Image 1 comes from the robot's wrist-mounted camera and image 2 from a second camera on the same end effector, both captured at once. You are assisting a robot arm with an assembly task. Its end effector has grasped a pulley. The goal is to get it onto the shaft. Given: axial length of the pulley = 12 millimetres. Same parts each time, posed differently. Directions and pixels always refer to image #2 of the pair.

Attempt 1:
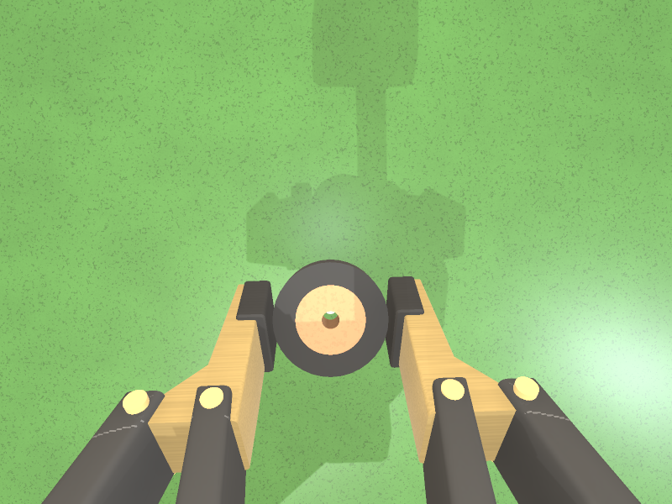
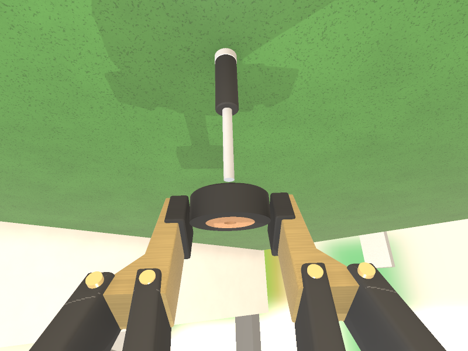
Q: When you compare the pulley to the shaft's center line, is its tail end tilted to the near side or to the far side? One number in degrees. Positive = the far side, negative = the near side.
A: 0

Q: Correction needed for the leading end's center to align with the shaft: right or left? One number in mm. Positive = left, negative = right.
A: 0.0

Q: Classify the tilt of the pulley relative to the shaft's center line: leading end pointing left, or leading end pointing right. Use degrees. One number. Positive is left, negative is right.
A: 0
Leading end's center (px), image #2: (229, 196)
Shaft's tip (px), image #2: (229, 179)
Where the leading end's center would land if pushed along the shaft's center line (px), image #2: (229, 179)
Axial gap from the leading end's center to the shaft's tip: 7.5 mm

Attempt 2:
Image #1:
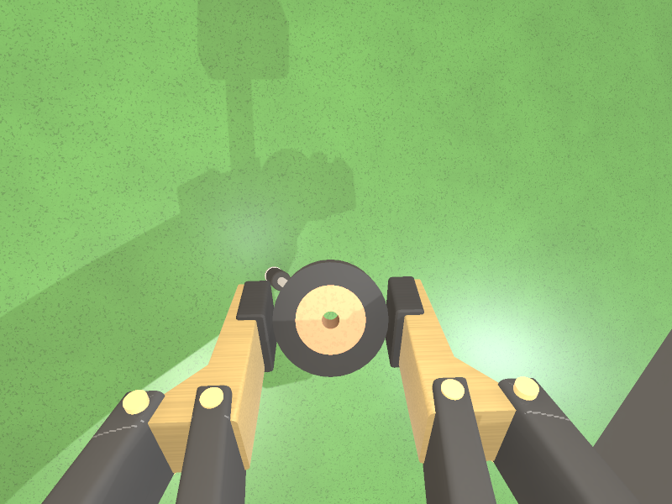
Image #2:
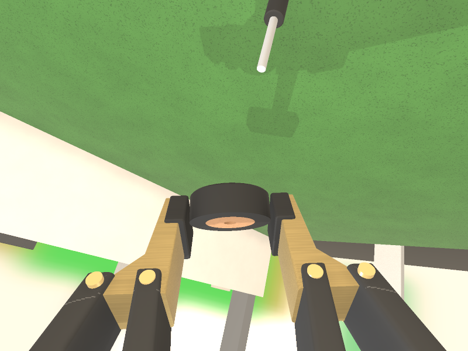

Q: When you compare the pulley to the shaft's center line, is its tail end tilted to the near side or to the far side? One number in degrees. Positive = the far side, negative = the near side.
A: -2

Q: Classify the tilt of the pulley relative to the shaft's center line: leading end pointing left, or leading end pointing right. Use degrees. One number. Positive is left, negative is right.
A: +15
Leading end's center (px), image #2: (229, 196)
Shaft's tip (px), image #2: (261, 69)
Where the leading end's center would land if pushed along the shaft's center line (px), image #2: (261, 71)
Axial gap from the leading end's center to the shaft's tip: 70.7 mm

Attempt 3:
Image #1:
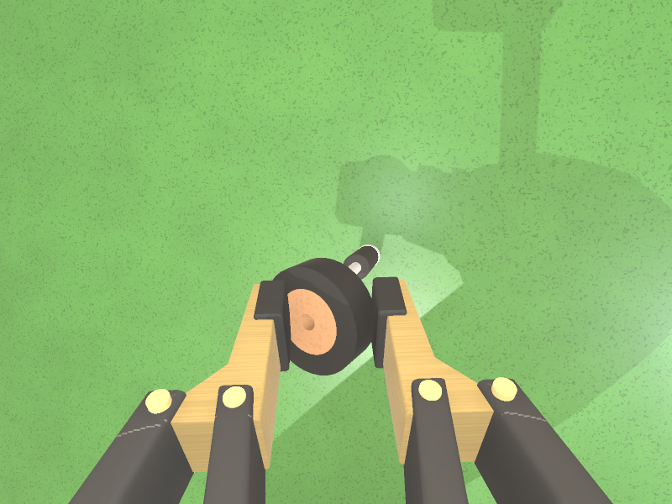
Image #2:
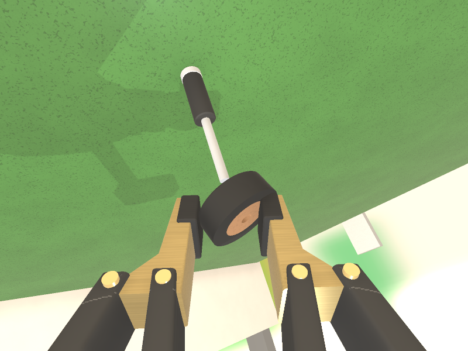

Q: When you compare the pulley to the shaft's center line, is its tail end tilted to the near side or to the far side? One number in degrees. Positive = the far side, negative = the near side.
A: -4

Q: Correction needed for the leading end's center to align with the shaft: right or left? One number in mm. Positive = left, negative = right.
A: -0.5

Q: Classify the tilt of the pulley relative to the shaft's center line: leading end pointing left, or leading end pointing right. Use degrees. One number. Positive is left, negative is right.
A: +21
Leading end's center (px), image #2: (229, 199)
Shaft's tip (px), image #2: (224, 180)
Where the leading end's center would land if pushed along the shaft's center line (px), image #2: (222, 176)
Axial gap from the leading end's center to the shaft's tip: 11.3 mm

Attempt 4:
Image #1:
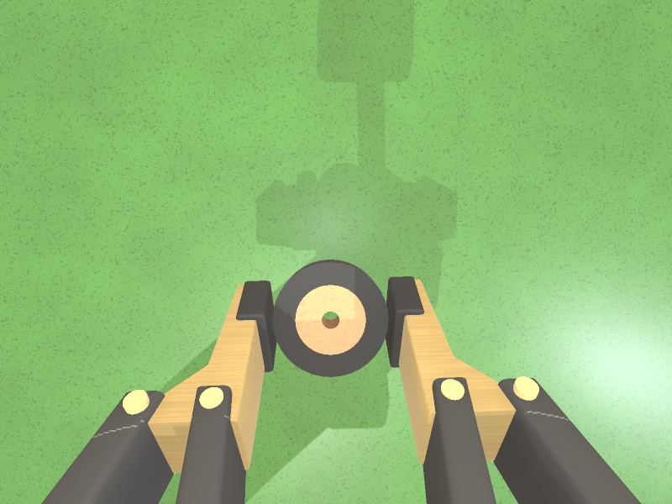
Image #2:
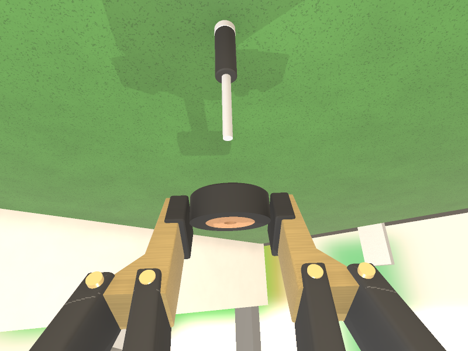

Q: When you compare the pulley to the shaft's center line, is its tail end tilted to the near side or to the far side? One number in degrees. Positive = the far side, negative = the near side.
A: 0

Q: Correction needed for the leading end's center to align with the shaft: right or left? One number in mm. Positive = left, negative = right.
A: 0.0

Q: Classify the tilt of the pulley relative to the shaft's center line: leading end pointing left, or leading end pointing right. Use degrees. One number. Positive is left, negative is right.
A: 0
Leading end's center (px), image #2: (229, 196)
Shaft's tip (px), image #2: (227, 138)
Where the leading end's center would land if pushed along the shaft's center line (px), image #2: (227, 138)
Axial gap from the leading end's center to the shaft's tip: 28.7 mm
